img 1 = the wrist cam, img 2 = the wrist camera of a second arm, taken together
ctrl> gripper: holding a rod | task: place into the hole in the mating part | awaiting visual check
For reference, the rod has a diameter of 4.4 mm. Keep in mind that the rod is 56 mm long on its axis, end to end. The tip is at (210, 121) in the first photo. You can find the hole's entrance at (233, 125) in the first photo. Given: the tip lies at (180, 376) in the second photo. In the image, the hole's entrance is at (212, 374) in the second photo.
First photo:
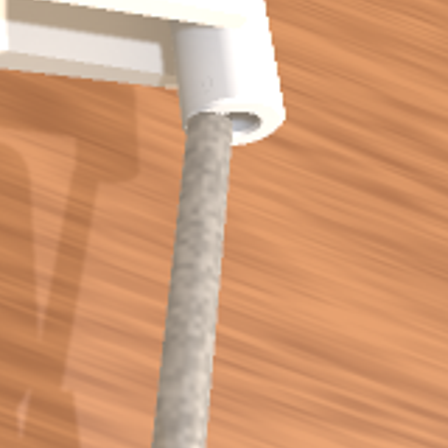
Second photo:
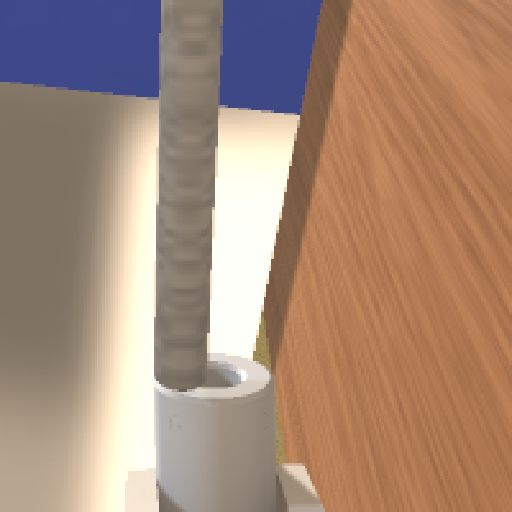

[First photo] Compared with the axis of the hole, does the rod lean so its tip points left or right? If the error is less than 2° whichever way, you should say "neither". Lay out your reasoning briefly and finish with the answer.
Tip at (210, 121)
30 mm back along its center line: (179, 435)
If it were straight, that would be at (255, 441)
The difference has a component of 73.8 px left
At about 12.15 px/mm, that's 73.8 / 12.15 = 6.1 mm
Its tail end leans asin(6.1 / 30) = 12° that way, so its tip points right
=> Right
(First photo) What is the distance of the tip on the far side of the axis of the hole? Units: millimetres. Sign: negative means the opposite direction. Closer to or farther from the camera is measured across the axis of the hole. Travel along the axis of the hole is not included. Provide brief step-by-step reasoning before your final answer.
The first photo: tip at (210, 121), hole at (233, 125)
The second photo: tip at (180, 376), hole at (212, 374)
Let g be the gap along the axis, d the offset away from the first photo's camera, and s the offset to the right in the first photo
s ≈ -2.2 mm
In the first photo it looks -0.6 mm out along the axis: 0.89 g + 0.45 d + 0.01 s = -0.6
In the second photo it looks -2.7 mm across the axis (right is positive): 0.88 d - 0.48 s = -2.7
Solving: g = 1.5 mm, d = -4.3 mm
=> -4.3
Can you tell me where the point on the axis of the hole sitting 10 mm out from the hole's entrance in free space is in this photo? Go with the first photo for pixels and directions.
(247, 215)
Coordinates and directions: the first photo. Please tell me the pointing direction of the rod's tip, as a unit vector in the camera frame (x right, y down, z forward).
[0.18, -0.85, 0.49]
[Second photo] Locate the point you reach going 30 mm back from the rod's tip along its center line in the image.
(191, 13)
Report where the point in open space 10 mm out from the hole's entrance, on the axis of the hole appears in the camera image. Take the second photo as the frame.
(210, 259)
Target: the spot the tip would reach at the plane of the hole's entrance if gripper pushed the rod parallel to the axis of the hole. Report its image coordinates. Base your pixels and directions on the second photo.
(180, 393)
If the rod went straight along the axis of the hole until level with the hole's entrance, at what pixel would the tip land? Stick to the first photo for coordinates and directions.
(208, 109)
